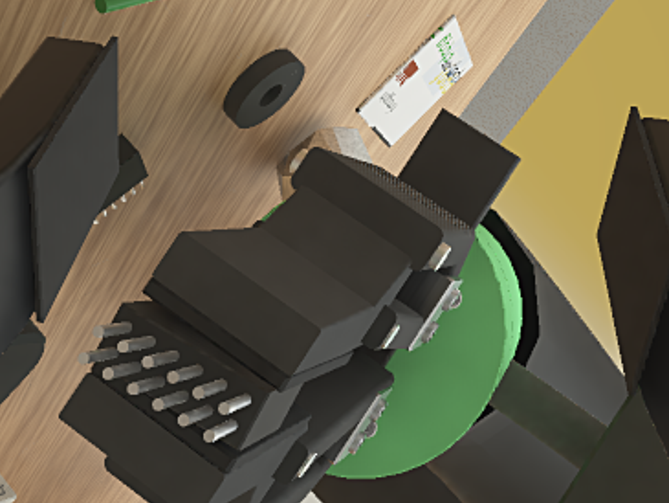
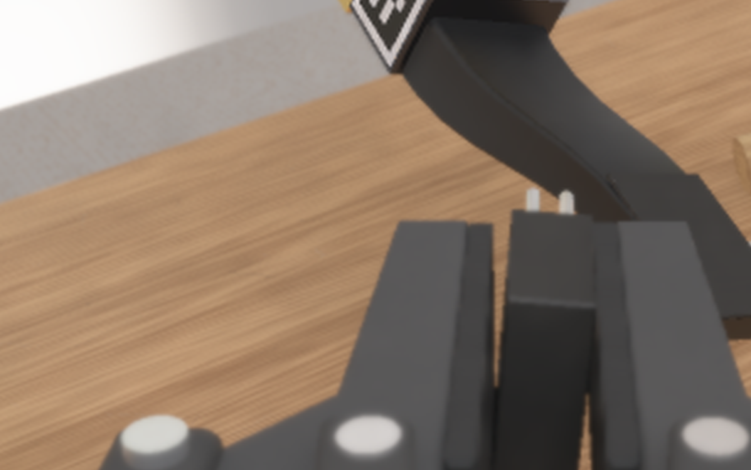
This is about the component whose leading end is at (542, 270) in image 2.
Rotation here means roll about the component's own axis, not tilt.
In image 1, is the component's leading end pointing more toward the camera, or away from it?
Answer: toward
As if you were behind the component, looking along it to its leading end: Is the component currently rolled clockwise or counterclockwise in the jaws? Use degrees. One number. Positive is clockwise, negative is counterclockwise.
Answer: 5
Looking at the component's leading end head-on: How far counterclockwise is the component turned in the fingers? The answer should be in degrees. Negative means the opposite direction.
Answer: 5
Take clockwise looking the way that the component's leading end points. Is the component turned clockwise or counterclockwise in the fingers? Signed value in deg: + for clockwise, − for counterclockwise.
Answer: 5
